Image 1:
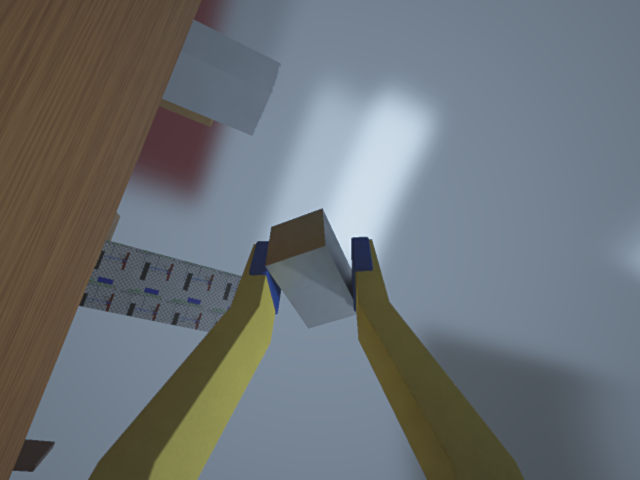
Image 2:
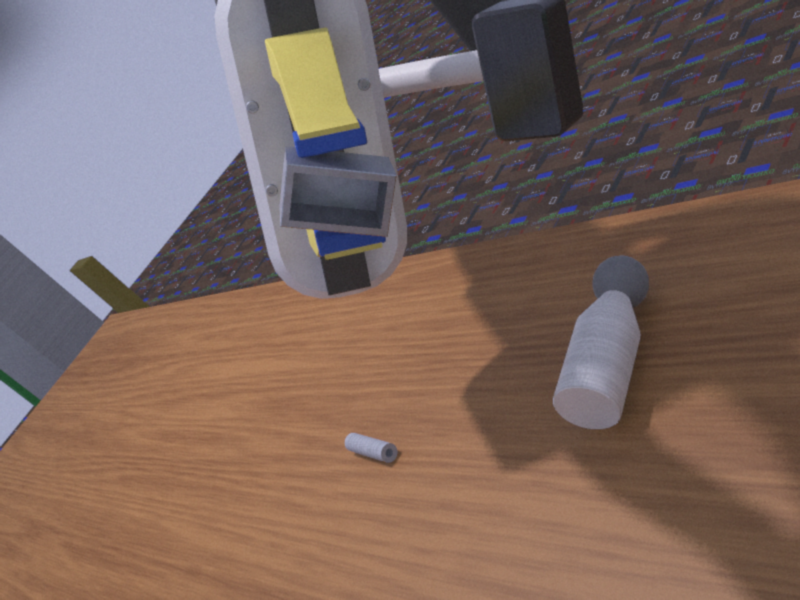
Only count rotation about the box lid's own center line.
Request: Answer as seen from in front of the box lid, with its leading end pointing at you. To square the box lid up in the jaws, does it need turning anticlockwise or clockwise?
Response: anticlockwise

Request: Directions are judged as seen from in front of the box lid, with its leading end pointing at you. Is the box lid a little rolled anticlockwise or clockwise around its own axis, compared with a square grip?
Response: clockwise

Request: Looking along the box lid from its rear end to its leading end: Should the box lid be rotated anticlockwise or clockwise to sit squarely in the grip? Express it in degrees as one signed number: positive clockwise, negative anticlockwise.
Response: 18

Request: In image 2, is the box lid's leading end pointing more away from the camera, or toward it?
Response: toward
